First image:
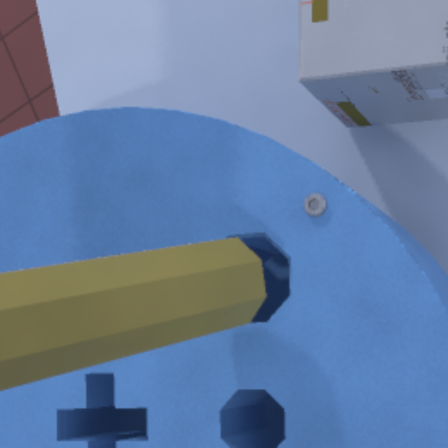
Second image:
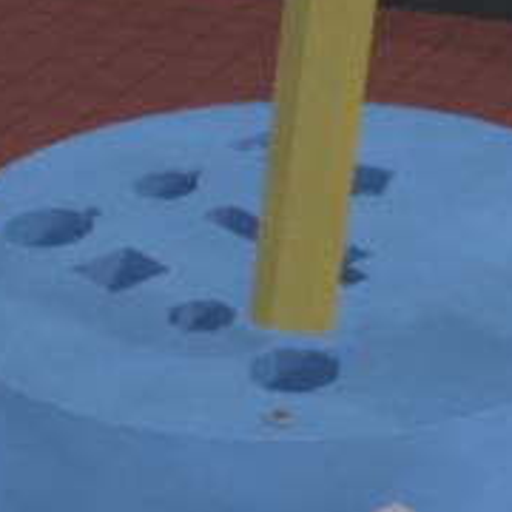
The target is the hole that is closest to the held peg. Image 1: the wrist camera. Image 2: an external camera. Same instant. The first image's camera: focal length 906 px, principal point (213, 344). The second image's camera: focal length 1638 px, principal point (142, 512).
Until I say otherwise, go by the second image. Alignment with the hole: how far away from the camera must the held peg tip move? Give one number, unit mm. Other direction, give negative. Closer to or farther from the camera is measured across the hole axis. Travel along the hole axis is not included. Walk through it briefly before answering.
The second image: tip at (290, 325), hole at (292, 367)
The first image: tip at (229, 281), hole at (247, 280)
Let g be the gap along the axis, d the offset away from the second image's camera, and s the offset to the right in the second image
s ≈ -0.5 mm
In the second image it looks 9.8 mm out along the axis: 0.86 g + 0.51 d = 9.8
In the first image it looks 1.3 mm across the axis (down is positive): 0.9 d - 0.43 s = 1.3
Solving: g = 10.7 mm, d = 1.2 mm
Answer: -1.2
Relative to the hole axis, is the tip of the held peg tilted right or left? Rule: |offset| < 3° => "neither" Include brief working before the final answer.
Tip at (290, 325)
50 mm back along its center line: (317, 106)
If it were straight, that would be at (289, 122)
The difference has a component of 28.0 px right
At about 4.54 px/mm, that's 28.0 / 4.54 = 6.2 mm
Its back end leans asin(6.2 / 50) = 7° that way, so its tip points left
Answer: left
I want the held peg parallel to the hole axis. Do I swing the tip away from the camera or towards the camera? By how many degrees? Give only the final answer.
away, 20°
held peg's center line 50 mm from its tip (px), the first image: (63, 316)
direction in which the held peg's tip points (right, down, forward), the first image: [0.64, -0.18, 0.74]
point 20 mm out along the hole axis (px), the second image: (292, 292)
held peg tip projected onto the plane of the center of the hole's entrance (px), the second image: (290, 365)
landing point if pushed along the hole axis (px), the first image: (246, 285)
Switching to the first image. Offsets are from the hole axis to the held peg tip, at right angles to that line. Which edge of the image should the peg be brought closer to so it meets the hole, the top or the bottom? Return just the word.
top
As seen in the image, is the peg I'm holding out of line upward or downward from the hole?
downward
